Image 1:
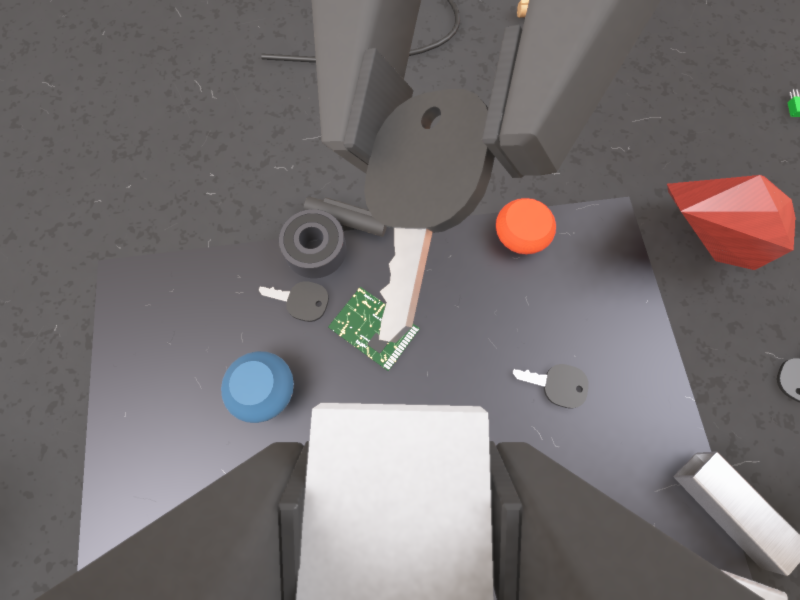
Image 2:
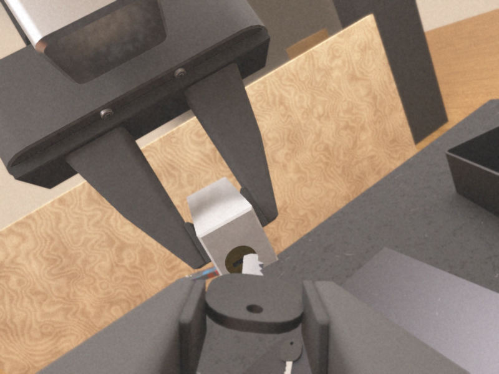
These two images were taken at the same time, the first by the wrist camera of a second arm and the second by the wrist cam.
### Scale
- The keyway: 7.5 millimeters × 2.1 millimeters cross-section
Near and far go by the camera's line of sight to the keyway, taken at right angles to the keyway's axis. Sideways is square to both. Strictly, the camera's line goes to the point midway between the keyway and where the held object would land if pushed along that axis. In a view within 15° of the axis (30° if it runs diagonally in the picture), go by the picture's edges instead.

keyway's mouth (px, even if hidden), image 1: [416, 417]
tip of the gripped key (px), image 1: [387, 341]
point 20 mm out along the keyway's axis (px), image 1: [418, 304]
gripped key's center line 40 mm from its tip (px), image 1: [437, 111]
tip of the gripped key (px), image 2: [253, 256]
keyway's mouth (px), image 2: [241, 261]
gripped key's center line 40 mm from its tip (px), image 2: [253, 319]
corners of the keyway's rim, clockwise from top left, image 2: [231, 263], [248, 254], [250, 258], [234, 267]
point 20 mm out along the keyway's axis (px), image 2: [256, 289]
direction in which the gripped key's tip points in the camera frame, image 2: [0.01, -0.13, 0.99]
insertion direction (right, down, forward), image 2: [-0.27, -0.24, 0.93]
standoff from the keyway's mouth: 11.6 mm
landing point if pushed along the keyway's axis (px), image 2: [245, 242]
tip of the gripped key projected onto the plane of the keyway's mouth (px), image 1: [384, 413]

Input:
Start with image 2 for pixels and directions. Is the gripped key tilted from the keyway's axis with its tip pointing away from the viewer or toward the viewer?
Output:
away

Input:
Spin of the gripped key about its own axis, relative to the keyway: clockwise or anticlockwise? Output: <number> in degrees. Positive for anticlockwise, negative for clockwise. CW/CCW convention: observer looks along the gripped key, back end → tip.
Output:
-32

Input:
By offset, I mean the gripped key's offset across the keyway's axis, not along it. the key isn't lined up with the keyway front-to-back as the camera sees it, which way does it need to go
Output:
back, away from the camera

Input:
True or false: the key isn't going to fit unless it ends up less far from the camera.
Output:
False

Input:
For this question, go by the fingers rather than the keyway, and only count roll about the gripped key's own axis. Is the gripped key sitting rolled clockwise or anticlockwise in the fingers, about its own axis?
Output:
clockwise

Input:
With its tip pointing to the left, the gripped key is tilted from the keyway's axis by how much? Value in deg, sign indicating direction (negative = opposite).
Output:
-11

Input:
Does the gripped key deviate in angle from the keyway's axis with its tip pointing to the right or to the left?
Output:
right

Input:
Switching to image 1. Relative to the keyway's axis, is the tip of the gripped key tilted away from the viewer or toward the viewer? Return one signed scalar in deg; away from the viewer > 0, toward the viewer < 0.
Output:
14
